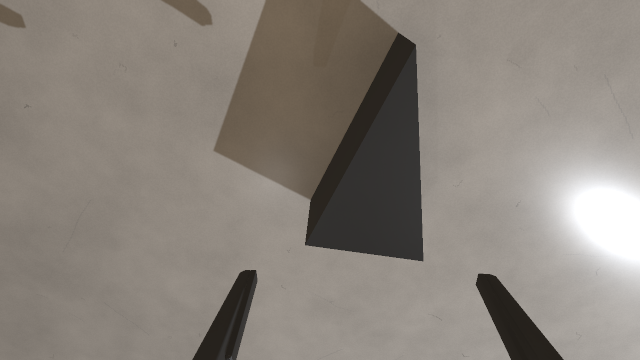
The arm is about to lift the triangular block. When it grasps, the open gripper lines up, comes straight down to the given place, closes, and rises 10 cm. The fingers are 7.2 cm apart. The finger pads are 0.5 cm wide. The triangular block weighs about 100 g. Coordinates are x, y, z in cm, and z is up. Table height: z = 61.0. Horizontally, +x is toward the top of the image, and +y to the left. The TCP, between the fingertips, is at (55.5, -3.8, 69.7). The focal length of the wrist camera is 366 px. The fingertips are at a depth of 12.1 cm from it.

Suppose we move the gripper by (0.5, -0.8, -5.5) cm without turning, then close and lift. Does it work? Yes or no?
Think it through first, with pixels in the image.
Open fingertips: (297, 185) and (456, 186)
Their height above the table: 3.3 cm
Way in: clear.
The fingers overlap it by 0.9 cm from their tips.
Width at the pads: 3.9 cm
Once gripped, the pads press on it about 15° from head-on.
Weight: about 100 g
Center of mass: (374, 174), 0.1 cm horizontally from the middle of where it's gripped
The pads can hold that.
Answer: Yes

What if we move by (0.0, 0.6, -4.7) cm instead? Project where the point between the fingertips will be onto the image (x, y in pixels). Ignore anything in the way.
(344, 202)
